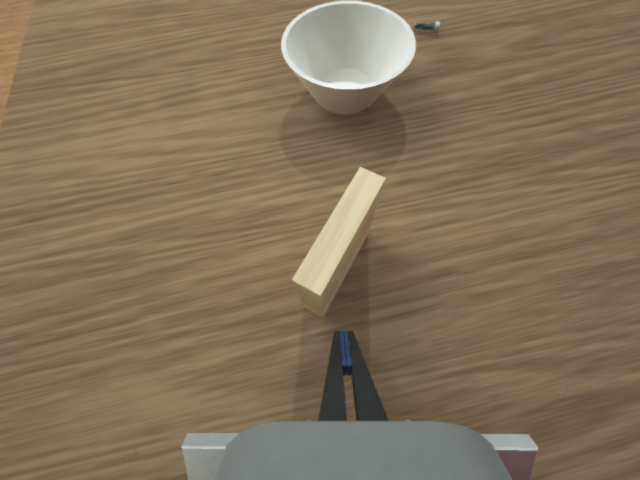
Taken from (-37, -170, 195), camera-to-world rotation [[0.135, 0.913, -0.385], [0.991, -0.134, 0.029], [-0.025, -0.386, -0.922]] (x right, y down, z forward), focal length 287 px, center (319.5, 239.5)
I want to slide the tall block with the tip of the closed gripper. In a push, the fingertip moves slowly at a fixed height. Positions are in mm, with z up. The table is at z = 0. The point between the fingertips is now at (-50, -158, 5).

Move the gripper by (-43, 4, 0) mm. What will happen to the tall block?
It slides, and turns clockwise by about 20° (seen from above).
